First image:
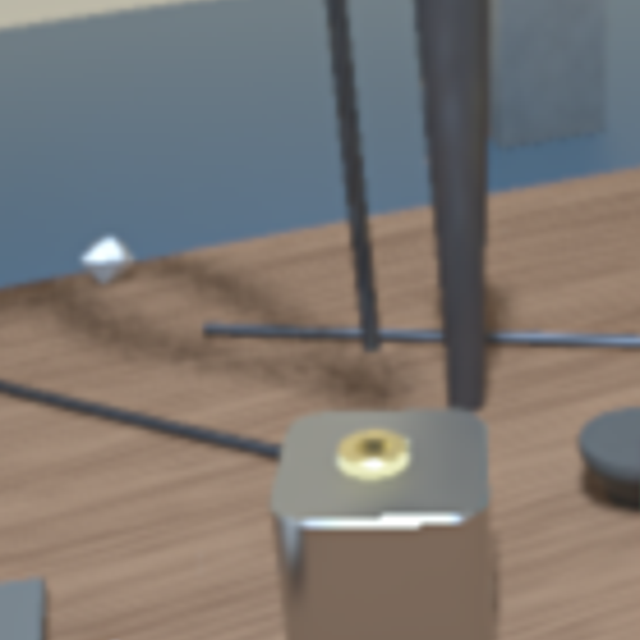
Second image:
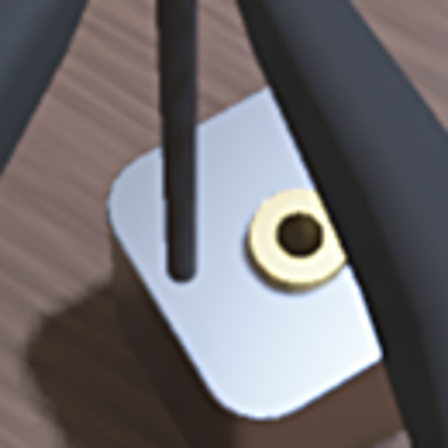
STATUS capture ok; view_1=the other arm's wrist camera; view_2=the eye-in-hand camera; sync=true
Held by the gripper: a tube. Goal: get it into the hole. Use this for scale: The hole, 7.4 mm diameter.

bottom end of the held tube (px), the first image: (372, 347)
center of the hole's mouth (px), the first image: (372, 446)
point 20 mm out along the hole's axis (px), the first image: (366, 360)
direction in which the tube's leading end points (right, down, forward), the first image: [0.08, 0.93, 0.36]
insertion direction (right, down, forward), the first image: [0.04, 0.93, 0.38]
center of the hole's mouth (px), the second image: (300, 235)
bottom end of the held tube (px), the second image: (182, 268)
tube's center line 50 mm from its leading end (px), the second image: (178, 116)
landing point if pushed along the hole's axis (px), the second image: (182, 306)
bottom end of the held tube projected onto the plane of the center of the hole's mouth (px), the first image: (375, 402)
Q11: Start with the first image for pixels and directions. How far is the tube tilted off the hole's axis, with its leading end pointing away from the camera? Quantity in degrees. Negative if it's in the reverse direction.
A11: -1
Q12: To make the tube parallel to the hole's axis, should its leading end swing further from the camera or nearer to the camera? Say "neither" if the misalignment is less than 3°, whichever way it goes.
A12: neither
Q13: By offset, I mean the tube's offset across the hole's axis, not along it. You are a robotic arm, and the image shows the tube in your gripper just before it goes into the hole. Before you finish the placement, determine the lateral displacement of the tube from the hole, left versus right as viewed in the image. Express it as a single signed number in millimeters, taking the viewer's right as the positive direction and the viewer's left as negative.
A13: +1.3 mm
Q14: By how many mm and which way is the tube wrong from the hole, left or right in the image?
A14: 1.3 mm right
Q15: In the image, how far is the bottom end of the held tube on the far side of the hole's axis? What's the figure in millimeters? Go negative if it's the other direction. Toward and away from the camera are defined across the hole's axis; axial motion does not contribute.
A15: 19.5
